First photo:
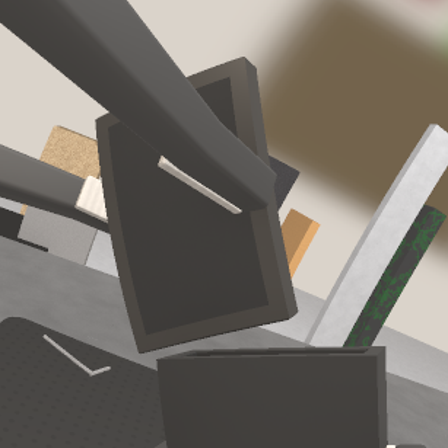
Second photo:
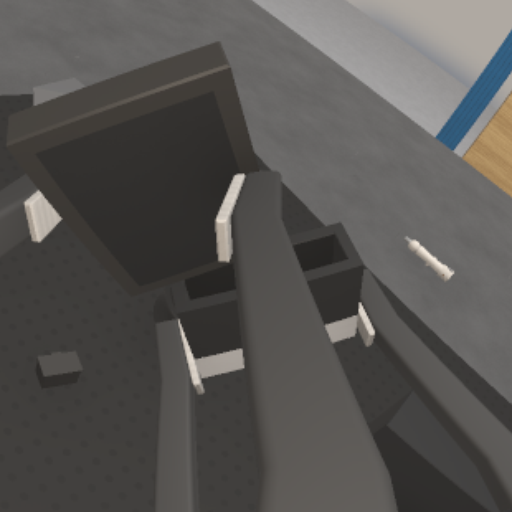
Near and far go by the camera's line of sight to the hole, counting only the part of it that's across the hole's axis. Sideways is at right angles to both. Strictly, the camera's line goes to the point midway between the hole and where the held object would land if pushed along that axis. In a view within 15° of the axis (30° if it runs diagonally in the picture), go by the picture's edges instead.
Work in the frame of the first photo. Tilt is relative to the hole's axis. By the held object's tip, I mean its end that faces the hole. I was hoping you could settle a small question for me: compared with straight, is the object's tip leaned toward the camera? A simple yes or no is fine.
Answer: No
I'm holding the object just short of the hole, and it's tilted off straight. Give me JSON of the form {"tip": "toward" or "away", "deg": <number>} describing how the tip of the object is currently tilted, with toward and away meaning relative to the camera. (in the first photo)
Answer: {"tip": "away", "deg": 4}
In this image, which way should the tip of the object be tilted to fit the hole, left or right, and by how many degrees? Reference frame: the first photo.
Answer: Left, 12 degrees
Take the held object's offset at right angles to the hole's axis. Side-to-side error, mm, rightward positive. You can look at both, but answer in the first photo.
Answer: -15.1 mm
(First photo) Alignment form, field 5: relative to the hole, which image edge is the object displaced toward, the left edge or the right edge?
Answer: Left edge
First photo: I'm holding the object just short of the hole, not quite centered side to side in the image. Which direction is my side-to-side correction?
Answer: Rightward.
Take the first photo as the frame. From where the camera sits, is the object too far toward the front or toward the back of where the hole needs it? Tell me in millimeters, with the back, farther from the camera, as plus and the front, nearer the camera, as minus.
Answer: +11.3 mm
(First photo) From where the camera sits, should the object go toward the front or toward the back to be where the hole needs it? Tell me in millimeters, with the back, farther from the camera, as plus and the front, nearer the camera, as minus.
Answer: -11.3 mm
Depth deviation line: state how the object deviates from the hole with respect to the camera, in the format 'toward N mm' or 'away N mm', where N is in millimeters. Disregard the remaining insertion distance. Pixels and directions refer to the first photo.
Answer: away 11.3 mm
